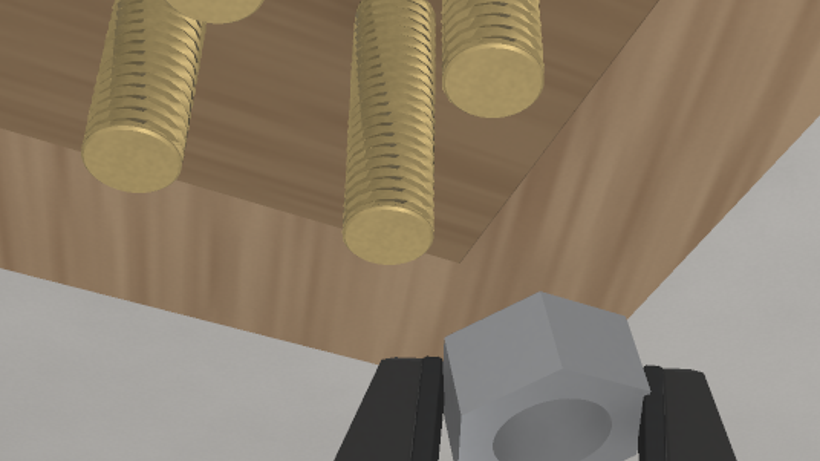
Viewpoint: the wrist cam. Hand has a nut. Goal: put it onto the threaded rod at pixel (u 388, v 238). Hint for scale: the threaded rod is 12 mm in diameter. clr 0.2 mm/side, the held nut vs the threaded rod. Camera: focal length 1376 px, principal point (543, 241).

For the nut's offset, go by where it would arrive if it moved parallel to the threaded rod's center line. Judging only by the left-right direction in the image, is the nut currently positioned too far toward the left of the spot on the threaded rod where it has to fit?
No
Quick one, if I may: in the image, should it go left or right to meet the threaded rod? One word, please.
left
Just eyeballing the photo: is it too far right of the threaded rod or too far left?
It's too far right.
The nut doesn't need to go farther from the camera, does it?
Yes, it does.
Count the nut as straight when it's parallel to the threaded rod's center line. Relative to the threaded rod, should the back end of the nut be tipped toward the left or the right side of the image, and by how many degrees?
Toward the left side, 10 degrees
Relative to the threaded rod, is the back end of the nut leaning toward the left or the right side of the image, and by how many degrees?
Toward the right side, 10 degrees
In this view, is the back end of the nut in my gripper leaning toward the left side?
No
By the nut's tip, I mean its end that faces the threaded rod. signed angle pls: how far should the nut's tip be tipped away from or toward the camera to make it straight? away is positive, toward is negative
-3°
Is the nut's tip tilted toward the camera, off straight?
No.
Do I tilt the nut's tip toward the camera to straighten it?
Yes.
